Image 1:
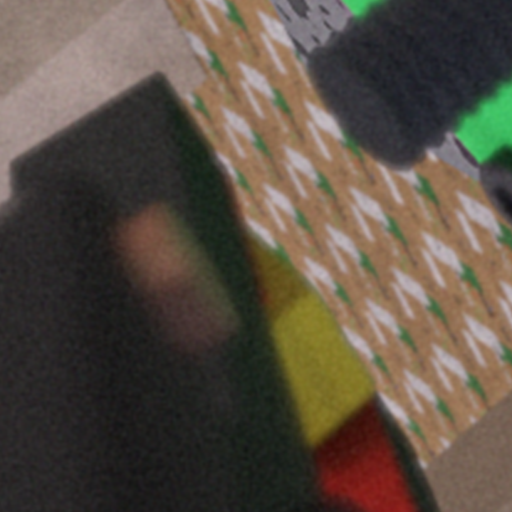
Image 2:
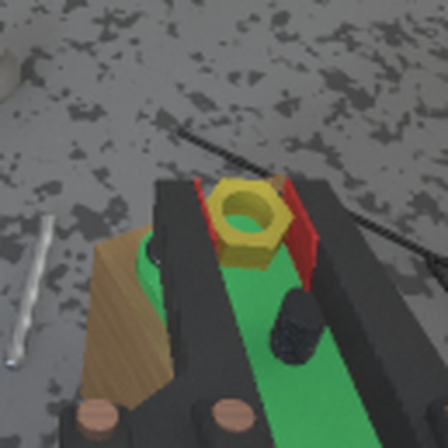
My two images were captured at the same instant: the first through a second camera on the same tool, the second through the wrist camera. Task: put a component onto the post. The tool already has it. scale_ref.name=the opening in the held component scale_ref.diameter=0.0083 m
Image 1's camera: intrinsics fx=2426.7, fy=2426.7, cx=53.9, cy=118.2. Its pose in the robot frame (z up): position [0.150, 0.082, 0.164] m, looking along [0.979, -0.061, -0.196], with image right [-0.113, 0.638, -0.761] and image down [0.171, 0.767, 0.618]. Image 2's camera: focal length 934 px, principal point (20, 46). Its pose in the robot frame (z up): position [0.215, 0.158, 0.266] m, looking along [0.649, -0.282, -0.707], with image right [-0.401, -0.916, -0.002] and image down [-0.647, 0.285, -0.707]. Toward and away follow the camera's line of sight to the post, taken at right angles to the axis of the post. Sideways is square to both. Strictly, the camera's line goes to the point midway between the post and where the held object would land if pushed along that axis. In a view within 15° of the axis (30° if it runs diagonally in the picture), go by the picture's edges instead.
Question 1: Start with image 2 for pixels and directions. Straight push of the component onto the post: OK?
No. Move the component 13.5 mm right and 3.9 mm to the near side. Then guide it straight on.
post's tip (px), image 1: (356, 114)
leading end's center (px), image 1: (287, 300)
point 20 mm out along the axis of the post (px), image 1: (53, 368)
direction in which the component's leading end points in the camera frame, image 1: [0.76, -0.62, 0.20]
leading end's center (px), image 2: (240, 235)
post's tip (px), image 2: (307, 306)
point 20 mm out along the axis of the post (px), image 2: (336, 237)
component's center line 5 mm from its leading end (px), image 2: (245, 218)
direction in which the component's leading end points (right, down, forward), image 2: [0.00, 0.71, 0.71]
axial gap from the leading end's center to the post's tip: 6.0 mm
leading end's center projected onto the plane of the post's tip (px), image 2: (234, 255)
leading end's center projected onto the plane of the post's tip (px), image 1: (367, 232)

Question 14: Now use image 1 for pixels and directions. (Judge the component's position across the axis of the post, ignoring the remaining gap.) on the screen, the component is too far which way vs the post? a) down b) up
a

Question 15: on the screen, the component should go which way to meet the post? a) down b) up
b
